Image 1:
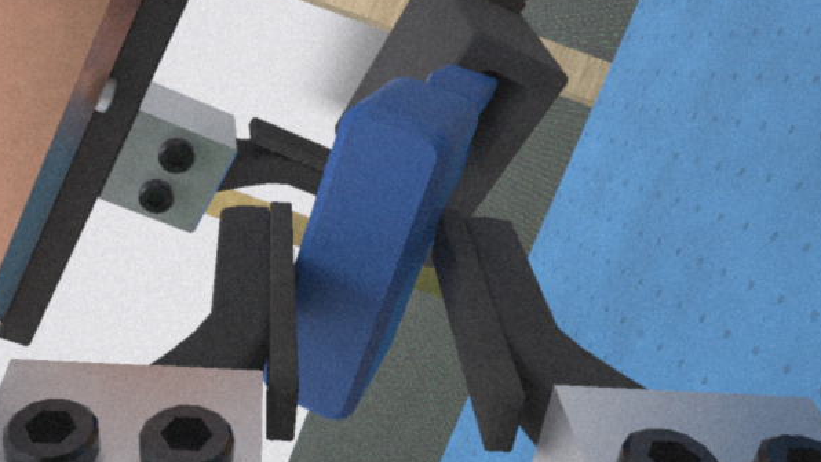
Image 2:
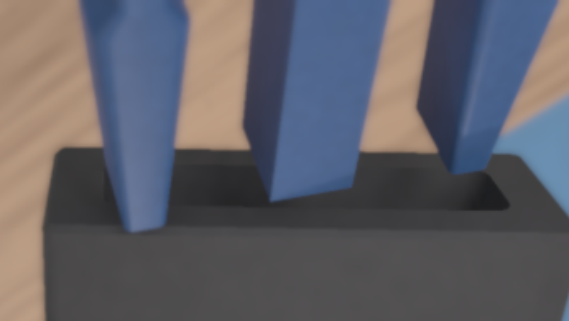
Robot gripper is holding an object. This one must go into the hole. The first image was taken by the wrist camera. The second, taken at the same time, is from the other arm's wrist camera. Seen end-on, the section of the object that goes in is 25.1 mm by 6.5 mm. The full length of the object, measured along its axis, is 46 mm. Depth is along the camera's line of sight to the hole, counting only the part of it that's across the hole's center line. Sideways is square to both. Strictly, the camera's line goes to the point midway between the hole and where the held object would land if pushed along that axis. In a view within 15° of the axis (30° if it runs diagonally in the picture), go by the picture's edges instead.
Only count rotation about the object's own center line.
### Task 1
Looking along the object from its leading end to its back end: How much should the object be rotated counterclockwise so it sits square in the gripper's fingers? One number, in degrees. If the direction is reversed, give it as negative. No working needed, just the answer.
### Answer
-13

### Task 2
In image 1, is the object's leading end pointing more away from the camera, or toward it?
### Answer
away
